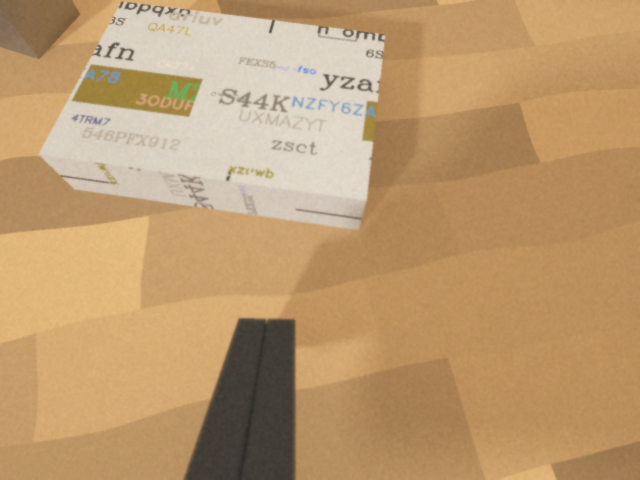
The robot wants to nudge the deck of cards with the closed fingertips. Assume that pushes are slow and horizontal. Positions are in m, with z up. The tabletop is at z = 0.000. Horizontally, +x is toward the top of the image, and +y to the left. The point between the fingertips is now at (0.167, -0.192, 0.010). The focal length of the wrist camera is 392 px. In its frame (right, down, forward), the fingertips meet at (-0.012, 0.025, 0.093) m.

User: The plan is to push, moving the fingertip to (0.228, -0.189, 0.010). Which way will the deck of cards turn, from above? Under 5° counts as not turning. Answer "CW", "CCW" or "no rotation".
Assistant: CCW
